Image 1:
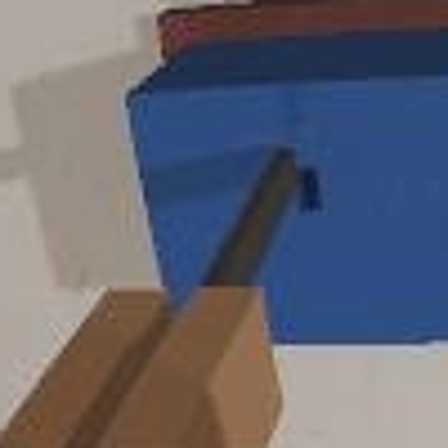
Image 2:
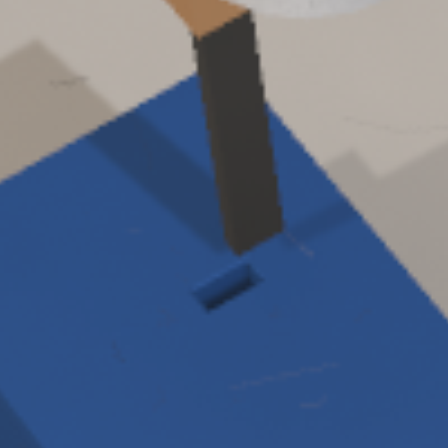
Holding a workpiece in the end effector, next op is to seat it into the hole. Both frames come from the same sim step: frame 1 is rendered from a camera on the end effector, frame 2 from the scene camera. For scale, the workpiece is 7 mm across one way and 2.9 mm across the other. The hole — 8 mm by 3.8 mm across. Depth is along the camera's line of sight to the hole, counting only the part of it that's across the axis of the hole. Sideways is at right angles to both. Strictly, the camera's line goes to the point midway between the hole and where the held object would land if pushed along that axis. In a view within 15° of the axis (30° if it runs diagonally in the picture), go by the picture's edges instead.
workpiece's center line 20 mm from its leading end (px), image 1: [261, 216]
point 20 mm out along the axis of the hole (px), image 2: [208, 188]
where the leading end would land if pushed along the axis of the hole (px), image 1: [292, 159]
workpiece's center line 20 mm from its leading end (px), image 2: [240, 143]
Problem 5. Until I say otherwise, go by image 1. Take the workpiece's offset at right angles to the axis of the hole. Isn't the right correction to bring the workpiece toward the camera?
No
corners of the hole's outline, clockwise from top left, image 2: [192, 289], [246, 259], [262, 278], [208, 309]
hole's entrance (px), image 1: [306, 189]
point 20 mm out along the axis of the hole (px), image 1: [277, 240]
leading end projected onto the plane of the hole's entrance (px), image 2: [258, 253]
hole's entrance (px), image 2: [227, 284]
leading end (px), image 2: [255, 236]
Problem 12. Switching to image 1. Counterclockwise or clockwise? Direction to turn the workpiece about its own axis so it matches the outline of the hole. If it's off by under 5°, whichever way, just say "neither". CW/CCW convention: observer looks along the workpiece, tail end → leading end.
neither
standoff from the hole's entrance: 3.6 mm
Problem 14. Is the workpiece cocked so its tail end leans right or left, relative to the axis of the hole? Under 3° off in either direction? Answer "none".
none
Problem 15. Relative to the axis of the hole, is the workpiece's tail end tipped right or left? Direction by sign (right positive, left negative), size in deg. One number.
2
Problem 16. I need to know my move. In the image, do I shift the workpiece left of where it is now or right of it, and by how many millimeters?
Right of it, 4.8 mm
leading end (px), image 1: [287, 167]
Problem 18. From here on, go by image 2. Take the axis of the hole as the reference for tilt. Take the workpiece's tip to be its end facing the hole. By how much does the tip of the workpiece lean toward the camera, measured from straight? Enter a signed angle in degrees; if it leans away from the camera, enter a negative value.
-2°
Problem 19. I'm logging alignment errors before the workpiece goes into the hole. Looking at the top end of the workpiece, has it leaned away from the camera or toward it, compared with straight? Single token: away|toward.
toward
